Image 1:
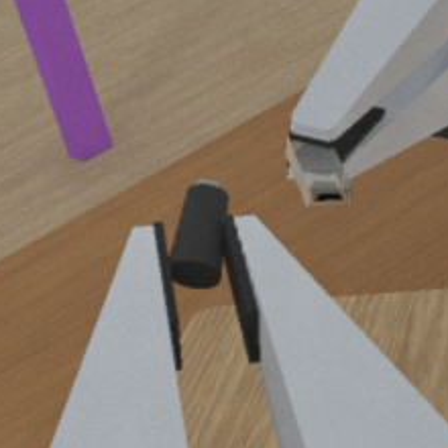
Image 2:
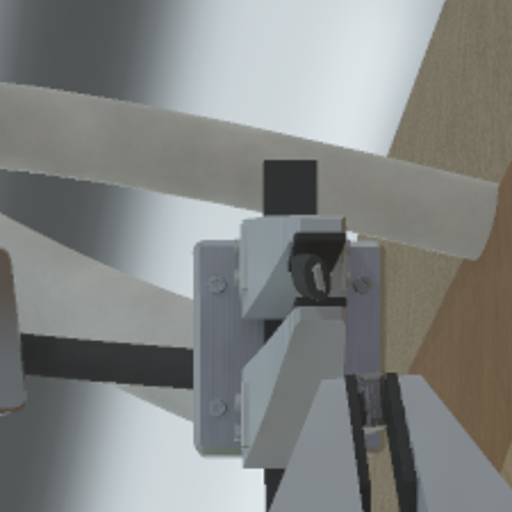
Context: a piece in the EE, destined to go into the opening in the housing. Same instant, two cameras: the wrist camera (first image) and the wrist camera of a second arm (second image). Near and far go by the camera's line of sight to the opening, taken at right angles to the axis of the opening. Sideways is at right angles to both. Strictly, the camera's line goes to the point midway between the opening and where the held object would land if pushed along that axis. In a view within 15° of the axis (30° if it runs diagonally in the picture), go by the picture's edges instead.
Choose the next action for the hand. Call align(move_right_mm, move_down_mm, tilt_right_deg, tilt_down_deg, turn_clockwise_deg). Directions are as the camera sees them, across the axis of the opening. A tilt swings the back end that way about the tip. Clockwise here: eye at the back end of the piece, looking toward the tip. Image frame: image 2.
align(6.3, 22.3, 1, 11, -9)
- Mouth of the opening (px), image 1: [329, 197]
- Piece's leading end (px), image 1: [209, 182]
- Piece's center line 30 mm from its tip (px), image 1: [195, 265]
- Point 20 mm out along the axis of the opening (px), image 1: [352, 250]
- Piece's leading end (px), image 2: [320, 278]
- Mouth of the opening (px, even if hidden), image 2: [357, 410]
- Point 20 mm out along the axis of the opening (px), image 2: [346, 418]
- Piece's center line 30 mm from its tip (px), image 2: [306, 275]
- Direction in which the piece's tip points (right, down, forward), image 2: [0.07, 0.20, -0.98]
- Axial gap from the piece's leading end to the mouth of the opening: 1 mm
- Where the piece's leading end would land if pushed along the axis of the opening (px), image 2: [320, 277]
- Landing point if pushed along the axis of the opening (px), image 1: [209, 180]
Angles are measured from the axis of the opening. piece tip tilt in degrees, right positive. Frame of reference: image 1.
10
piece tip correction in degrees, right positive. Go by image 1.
-10
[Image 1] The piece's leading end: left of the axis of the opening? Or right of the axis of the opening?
Left
